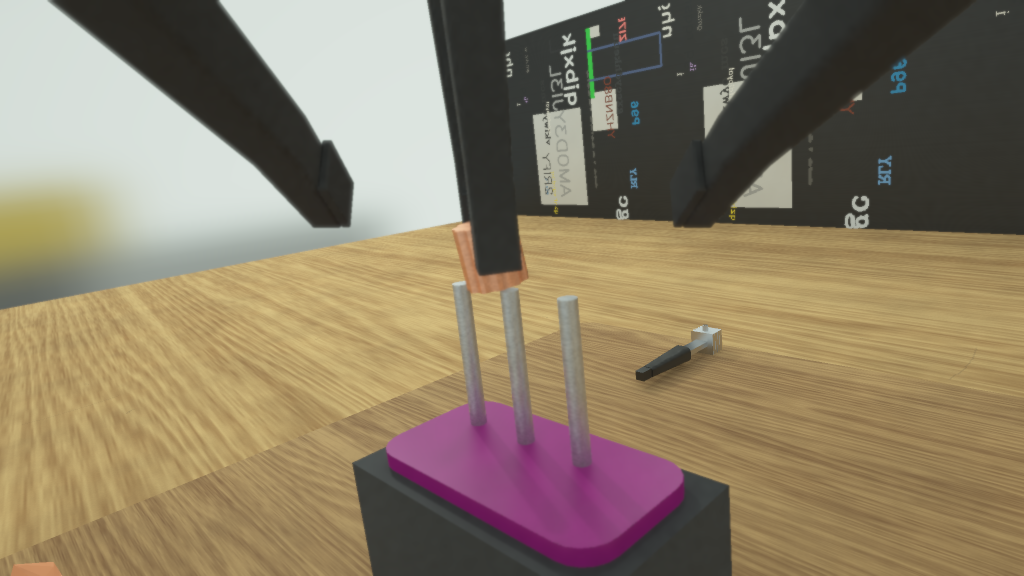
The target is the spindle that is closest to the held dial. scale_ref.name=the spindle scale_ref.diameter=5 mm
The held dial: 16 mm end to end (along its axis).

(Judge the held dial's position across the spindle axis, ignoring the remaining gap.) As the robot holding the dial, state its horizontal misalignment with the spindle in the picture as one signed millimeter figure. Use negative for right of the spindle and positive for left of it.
+3 mm
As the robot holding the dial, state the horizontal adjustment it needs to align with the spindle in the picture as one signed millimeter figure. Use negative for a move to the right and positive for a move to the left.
-3 mm
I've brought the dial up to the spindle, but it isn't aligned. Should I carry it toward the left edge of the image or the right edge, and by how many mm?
The right edge, 3 mm
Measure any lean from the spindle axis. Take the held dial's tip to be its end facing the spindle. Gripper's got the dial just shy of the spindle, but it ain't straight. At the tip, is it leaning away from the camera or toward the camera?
Away
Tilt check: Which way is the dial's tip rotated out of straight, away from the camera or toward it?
The tip is rotated 2.4° away from the camera.
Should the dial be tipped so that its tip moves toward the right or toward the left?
Its tip should move toward the left.
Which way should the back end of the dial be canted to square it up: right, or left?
It should be canted right.
